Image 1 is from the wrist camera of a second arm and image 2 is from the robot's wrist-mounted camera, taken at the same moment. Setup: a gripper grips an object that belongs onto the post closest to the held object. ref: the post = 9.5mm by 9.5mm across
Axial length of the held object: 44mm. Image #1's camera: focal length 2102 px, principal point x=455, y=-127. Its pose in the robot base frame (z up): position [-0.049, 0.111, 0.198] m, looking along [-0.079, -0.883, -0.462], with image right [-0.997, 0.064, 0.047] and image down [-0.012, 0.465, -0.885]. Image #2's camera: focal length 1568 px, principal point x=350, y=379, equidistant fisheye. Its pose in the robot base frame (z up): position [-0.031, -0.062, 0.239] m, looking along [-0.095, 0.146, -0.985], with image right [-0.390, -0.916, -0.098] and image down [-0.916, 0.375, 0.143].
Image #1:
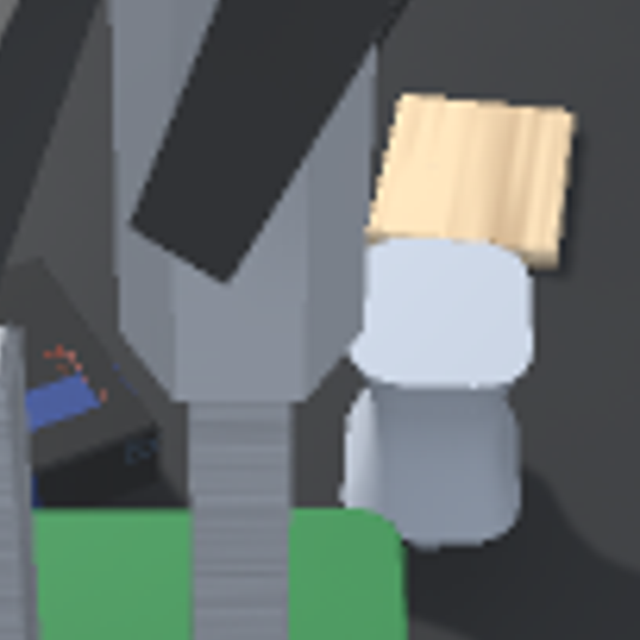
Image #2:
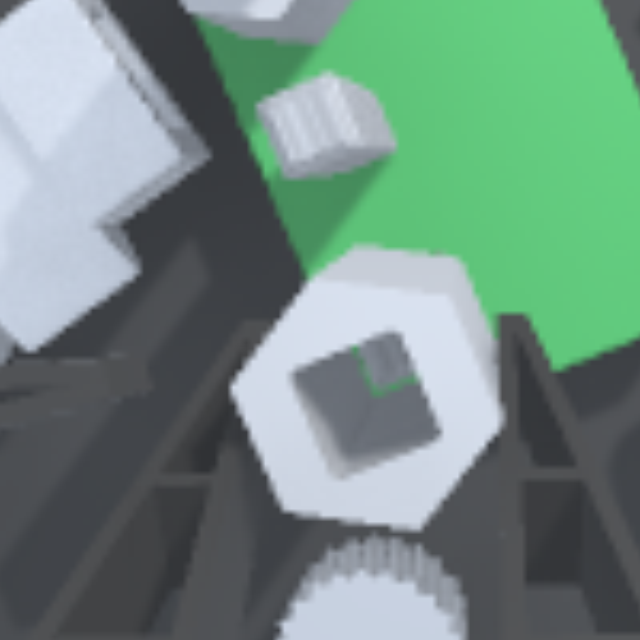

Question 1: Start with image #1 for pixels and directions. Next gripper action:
It's lined up and straight, so push it straight on.
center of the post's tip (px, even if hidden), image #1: x=241, y=349
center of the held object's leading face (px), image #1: x=242, y=333
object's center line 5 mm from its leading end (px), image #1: x=242, y=290
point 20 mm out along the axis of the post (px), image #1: x=241, y=173
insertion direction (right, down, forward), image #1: [-0.05, 0.89, 0.46]
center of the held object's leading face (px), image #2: x=397, y=339
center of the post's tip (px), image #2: x=397, y=338
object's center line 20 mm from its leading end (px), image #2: x=385, y=365
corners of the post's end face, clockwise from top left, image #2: x=351, y=318, x=416, y=292, x=443, y=357, x=378, y=383
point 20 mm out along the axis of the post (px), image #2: x=383, y=361
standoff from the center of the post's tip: 2 mm
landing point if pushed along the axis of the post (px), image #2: x=398, y=338
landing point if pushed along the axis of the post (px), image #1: x=242, y=348
